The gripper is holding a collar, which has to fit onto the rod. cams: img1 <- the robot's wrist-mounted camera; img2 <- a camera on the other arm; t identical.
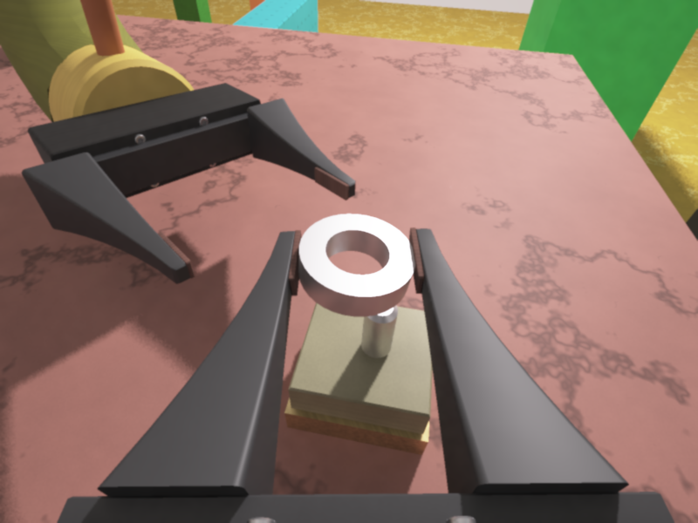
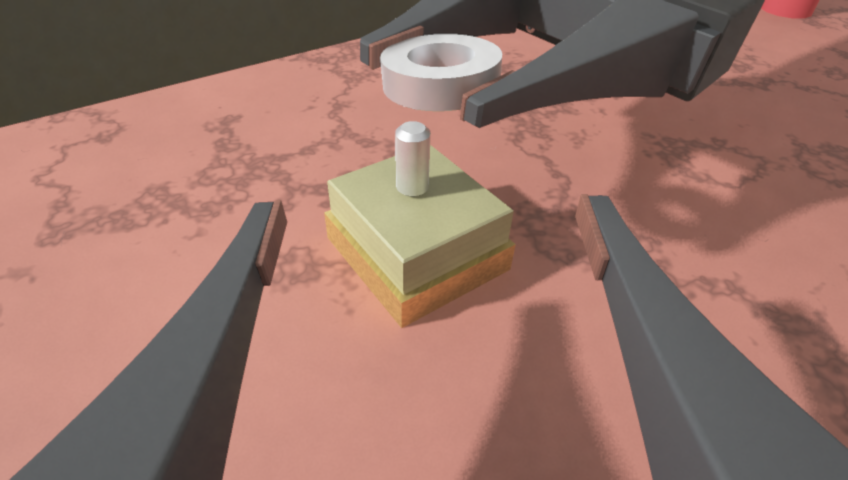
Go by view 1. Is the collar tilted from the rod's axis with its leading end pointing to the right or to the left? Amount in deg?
5.0° left
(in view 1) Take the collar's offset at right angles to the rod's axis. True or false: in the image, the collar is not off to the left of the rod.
False
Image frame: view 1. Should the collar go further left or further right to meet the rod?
right
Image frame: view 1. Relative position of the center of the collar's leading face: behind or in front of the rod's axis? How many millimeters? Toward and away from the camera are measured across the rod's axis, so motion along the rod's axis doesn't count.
2.5 mm in front
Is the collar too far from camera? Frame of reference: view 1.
No
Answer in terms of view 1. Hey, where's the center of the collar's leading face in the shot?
[353, 272]
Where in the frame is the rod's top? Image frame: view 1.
[381, 306]
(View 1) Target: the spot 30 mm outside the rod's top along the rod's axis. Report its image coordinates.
[390, 247]
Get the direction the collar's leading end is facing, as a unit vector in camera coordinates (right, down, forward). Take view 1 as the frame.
[-0.12, 0.70, 0.71]
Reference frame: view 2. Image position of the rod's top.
[413, 127]
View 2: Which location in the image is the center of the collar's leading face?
[441, 85]
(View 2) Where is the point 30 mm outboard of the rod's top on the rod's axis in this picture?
[414, 43]
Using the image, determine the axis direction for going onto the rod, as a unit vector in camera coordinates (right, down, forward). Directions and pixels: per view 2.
[-0.02, 0.73, 0.68]
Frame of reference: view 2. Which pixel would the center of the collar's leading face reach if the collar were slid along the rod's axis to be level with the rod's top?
[438, 138]
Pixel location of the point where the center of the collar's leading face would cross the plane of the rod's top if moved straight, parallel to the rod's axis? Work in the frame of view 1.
[351, 308]
